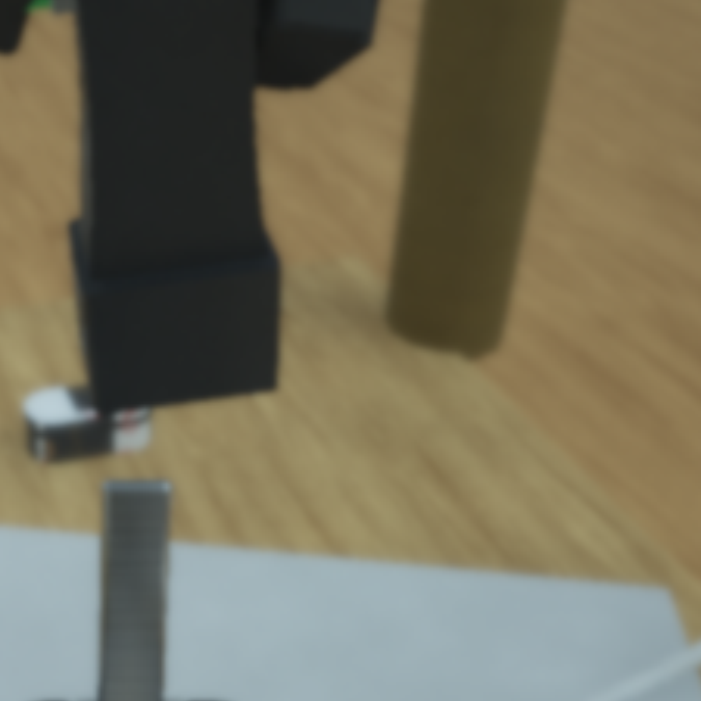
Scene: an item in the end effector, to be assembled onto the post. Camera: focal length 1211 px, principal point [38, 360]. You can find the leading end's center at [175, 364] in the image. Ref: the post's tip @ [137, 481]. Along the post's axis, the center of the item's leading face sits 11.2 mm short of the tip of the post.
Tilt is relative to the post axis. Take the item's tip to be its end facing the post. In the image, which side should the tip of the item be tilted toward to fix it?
Left
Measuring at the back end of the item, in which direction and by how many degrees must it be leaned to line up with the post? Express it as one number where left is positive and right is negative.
-4°
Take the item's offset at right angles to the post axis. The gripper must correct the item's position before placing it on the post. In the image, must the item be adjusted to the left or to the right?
To the left
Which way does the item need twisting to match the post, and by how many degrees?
Clockwise, 4°
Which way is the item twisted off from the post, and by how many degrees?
Counterclockwise, 4°
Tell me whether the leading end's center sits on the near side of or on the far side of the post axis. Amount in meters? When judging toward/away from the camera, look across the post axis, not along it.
far side, 0.001 m
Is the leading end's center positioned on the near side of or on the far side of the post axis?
far side
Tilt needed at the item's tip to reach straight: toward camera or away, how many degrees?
Toward, 21°
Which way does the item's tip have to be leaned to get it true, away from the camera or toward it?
Toward
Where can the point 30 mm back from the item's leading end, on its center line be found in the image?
[163, 56]
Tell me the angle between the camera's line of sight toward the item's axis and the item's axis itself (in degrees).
51 degrees
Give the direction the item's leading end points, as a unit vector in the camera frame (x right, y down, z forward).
[0.10, 0.77, 0.62]
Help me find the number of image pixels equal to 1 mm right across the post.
10.8
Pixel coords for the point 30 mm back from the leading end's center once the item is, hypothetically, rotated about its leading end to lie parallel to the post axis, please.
[189, 21]
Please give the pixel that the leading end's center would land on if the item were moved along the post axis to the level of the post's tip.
[170, 477]
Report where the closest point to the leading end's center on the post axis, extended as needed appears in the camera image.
[140, 367]
